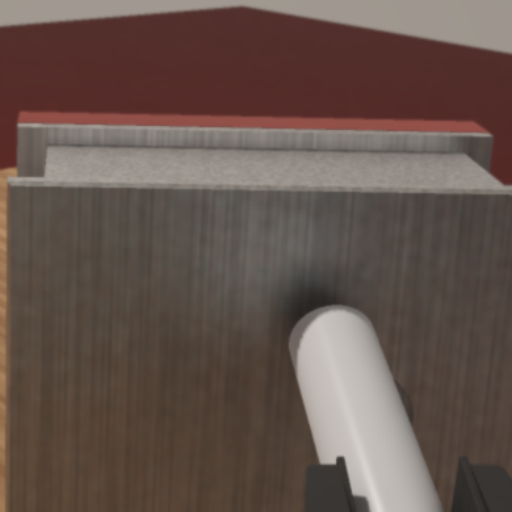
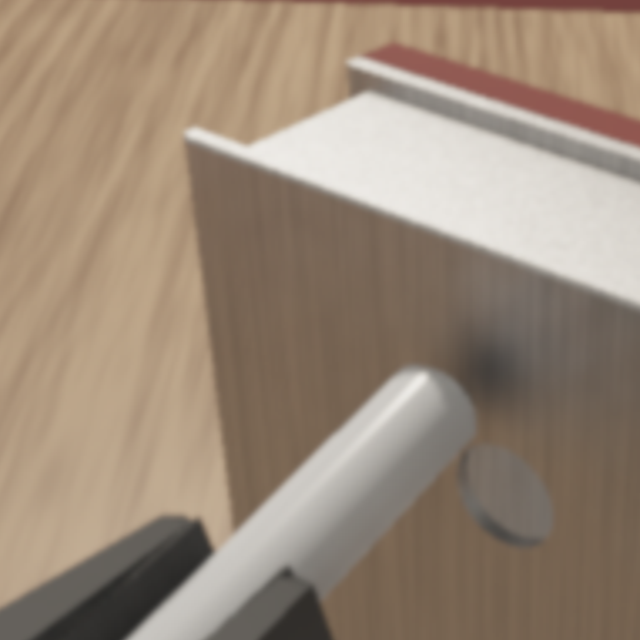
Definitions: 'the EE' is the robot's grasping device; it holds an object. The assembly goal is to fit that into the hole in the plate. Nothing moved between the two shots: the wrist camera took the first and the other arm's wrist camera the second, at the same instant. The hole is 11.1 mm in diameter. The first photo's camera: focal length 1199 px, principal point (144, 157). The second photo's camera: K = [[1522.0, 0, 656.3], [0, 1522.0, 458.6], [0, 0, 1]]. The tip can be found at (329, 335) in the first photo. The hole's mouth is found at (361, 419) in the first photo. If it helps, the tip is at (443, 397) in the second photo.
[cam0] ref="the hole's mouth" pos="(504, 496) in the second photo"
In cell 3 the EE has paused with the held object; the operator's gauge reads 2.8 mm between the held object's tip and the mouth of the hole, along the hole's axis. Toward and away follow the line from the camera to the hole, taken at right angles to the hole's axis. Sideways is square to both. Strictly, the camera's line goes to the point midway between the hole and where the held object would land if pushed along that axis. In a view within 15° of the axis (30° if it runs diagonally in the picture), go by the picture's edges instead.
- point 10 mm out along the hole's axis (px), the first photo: (385, 467)
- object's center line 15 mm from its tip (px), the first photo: (362, 434)
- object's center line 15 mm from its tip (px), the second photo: (335, 508)
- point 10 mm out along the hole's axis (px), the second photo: (436, 552)
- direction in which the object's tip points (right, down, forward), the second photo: [0.52, -0.64, 0.57]
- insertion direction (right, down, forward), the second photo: [0.52, -0.47, 0.71]
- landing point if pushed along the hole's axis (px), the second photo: (462, 383)
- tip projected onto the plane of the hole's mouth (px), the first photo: (324, 324)
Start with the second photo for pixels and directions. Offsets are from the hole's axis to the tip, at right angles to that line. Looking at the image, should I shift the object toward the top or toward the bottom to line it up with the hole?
Shift it toward the bottom of the image.
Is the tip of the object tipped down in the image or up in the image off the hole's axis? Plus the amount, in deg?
8 deg up
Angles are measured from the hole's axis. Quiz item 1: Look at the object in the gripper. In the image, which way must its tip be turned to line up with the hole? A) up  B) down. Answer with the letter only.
B
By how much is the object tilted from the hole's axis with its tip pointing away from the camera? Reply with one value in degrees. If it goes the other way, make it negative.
-9
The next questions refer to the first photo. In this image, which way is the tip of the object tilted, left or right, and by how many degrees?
Right, 6 degrees
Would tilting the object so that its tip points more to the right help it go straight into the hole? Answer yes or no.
no
